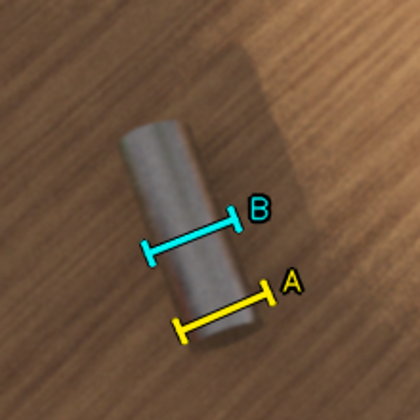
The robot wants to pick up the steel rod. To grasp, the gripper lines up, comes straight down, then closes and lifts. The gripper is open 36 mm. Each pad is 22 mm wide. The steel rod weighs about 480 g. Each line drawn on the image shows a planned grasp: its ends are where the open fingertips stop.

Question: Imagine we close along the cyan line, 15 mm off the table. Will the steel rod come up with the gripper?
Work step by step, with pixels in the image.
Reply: Open fingertips: (148, 253) and (234, 219)
Way in: clear.
The fingers overlap it by 15 mm from their tips.
Width at the pads: 29 mm
Once gripped, the pads press on it about 5° from head-on.
Weight: about 480 g
Center of mass: (190, 236), 0 mm horizontally from the middle of where it's gripped
The pads can hold that.
Answer: Yes
